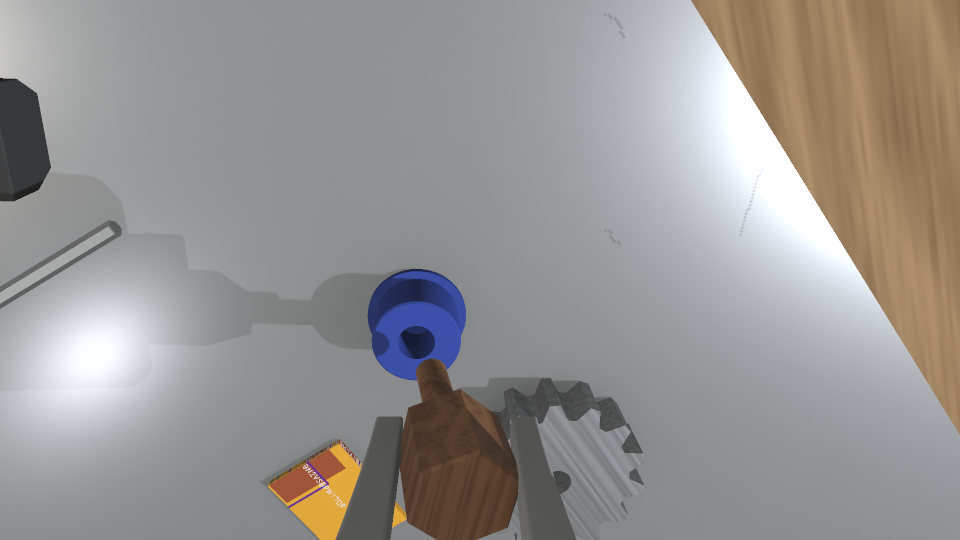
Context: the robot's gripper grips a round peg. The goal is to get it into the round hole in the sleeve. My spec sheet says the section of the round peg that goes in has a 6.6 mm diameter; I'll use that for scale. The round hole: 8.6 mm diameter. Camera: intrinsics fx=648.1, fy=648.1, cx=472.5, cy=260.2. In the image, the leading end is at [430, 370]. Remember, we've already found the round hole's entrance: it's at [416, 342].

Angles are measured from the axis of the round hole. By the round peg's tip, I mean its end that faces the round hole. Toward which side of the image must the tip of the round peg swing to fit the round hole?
Right
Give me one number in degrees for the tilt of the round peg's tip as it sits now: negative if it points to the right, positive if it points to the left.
+7°
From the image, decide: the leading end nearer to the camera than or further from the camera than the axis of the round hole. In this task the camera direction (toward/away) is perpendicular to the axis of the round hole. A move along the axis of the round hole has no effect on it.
Further
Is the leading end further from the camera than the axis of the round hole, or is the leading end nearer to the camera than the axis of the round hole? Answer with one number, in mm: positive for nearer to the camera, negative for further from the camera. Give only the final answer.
-0.7
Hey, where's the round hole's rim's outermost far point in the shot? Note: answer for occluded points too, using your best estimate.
[416, 359]
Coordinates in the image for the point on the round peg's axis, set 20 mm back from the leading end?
[445, 423]
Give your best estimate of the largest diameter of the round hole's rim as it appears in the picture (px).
37 px
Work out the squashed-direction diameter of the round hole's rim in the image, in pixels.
33 px
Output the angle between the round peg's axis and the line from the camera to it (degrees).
31 degrees
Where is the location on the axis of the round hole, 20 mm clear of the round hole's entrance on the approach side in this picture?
[415, 389]
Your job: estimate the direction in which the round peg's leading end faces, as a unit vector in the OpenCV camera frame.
[-0.20, -0.35, 0.92]
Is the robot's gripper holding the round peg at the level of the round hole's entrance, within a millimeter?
No
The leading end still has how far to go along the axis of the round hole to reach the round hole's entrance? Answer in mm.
11.1 mm
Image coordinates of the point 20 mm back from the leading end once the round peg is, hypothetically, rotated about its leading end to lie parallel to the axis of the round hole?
[431, 425]
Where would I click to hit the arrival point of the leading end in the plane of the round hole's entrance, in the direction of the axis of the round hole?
[430, 345]
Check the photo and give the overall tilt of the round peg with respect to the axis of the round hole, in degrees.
7 degrees
